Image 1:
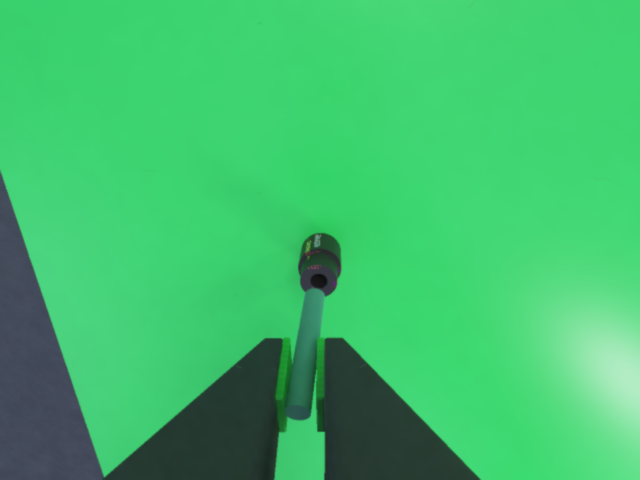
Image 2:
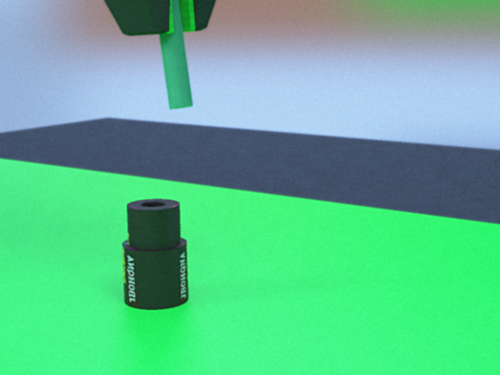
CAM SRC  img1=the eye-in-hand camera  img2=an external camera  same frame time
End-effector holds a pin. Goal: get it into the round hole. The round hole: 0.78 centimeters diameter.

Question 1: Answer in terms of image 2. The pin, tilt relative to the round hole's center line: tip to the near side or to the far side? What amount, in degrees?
Near side, 10°

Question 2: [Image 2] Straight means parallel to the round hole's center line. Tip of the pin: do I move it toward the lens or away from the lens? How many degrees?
Away from the lens, 10°

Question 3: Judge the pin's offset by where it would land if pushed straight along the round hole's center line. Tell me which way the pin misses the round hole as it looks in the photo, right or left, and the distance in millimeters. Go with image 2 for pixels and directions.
Right, 10 millimeters

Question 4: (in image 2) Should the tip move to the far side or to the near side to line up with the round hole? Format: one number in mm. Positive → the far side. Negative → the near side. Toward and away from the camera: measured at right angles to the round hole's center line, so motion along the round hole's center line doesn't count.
+8

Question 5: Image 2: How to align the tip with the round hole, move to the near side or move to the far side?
Far side

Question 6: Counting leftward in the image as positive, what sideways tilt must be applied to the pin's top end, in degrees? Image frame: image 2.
-6°

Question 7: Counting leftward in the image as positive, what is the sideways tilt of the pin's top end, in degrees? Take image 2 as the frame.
6°
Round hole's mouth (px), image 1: (318, 281)
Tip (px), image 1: (314, 295)
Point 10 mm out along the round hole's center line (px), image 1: (317, 293)
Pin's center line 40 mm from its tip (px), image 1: (299, 395)
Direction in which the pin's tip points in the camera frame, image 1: [0.09, -0.57, 0.82]
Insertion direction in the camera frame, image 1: [0.04, -0.40, 0.91]
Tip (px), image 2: (181, 107)
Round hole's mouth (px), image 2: (153, 204)
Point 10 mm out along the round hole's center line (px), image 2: (152, 173)
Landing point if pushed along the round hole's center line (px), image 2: (183, 208)
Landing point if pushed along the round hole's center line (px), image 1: (318, 256)

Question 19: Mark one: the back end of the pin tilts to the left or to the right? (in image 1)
left

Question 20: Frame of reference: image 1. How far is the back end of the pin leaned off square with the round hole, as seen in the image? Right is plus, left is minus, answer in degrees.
-2°

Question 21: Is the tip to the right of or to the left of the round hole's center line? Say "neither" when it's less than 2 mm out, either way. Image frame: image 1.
neither

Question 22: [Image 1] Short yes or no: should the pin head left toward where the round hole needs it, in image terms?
No
